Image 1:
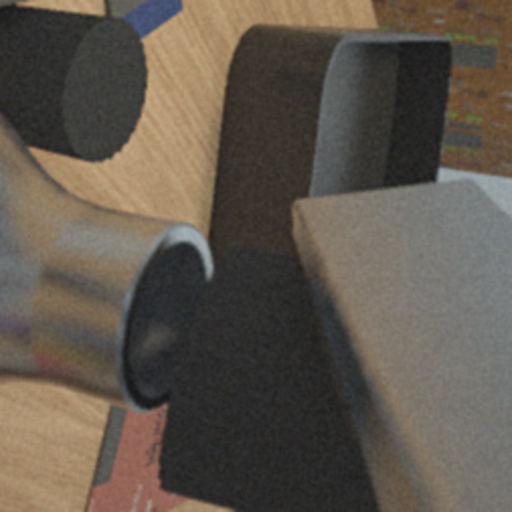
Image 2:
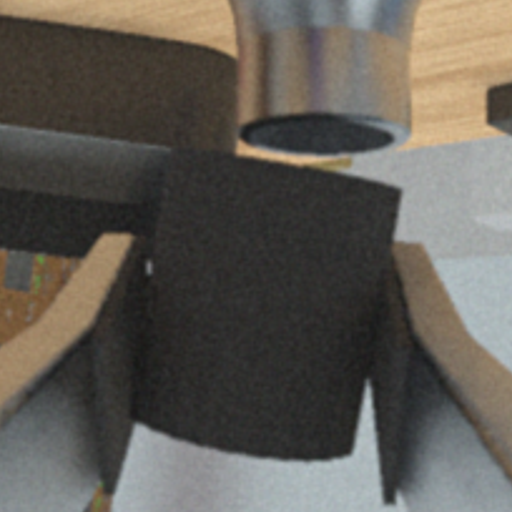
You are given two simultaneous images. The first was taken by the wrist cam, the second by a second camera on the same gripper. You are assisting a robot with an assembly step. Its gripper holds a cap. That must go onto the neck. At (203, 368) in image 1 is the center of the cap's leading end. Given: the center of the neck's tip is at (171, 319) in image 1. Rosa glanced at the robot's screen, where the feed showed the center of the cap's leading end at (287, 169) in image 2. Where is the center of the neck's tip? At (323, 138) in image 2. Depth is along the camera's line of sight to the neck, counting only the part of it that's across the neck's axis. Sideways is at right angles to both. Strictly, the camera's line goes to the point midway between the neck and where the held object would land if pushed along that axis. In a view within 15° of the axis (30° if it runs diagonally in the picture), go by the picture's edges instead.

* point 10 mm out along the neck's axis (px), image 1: (265, 339)
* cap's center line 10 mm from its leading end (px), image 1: (302, 391)
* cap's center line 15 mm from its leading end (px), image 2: (263, 302)
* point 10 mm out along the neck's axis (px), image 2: (321, 225)
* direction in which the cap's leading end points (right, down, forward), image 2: [0.18, -0.98, 0.03]
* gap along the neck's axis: 4 mm
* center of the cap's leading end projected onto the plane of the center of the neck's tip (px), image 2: (288, 134)
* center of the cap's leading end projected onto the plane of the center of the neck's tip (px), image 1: (167, 359)
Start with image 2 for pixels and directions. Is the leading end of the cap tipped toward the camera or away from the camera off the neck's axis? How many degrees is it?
8.6° toward
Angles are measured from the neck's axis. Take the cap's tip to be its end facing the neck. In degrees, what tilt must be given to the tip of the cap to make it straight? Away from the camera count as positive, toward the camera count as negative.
+8.6°
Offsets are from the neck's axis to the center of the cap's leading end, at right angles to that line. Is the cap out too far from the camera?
No
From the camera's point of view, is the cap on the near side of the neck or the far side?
The near side.
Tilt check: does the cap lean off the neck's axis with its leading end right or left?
right
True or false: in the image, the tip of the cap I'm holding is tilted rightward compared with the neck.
True
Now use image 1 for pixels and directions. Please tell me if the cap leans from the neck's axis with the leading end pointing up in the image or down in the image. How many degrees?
1.2° up
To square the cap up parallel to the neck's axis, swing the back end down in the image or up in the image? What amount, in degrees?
1.2° up
